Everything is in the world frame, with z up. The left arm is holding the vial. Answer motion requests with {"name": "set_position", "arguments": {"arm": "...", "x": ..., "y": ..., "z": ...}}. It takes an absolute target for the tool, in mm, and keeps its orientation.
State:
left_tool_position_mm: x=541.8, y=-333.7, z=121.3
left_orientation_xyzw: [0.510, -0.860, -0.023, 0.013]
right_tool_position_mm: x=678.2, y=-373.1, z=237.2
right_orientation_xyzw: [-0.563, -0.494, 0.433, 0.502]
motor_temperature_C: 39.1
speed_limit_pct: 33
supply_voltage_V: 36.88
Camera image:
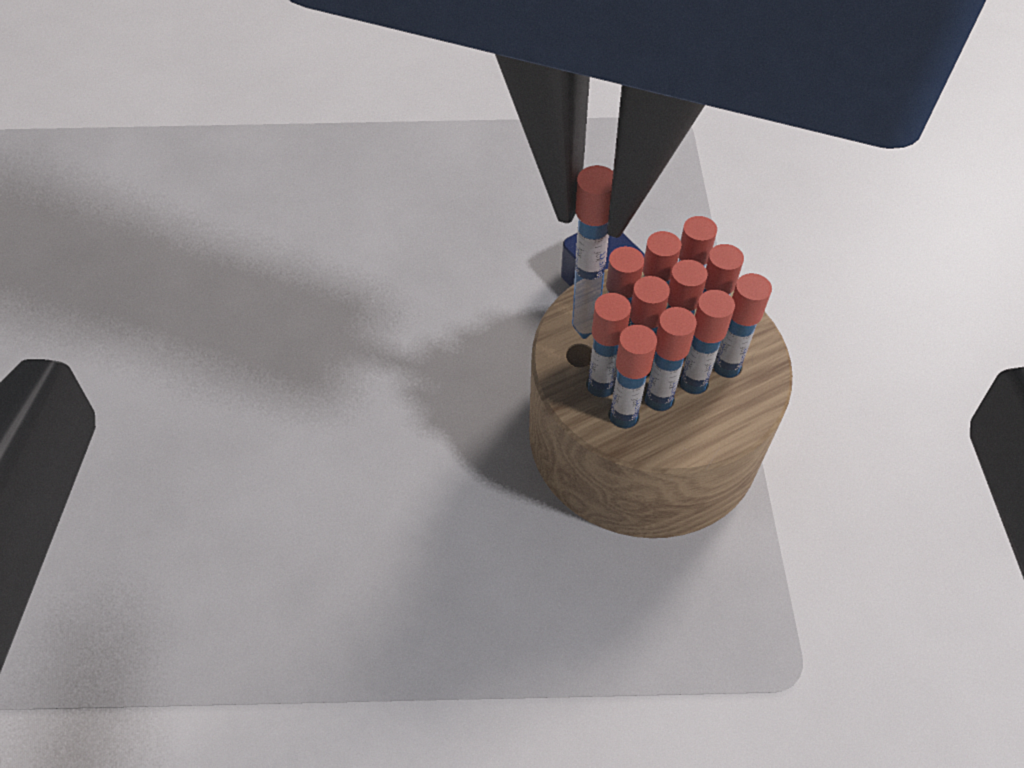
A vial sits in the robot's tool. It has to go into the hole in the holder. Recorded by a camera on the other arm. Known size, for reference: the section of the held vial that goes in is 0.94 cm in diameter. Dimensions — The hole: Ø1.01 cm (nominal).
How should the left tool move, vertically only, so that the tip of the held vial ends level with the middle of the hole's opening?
{"name": "set_position", "arguments": {"arm": "left", "x": 541.8, "y": -333.7, "z": 113.9}}
